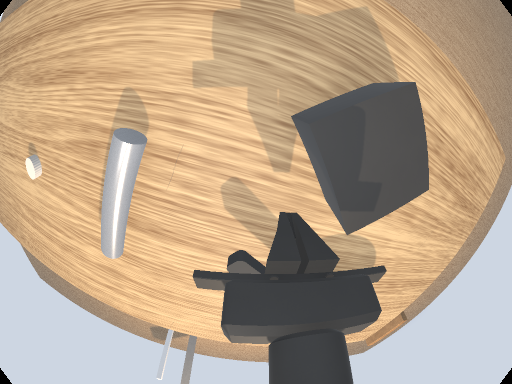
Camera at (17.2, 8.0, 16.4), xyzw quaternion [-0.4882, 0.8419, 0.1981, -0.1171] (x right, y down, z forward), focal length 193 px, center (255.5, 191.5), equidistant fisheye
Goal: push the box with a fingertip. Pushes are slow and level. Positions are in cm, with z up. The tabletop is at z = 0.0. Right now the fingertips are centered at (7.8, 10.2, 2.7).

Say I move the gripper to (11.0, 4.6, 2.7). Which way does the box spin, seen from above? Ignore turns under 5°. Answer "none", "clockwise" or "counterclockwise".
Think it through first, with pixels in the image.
The push goes from (287, 216) to (333, 155).
In the image, it goes mostly up.
The center of mass is at (366, 151).
The push's line passes left of the center of mass.
Pushing up, left of the center of mass, turns it clockwise.
Answer: clockwise
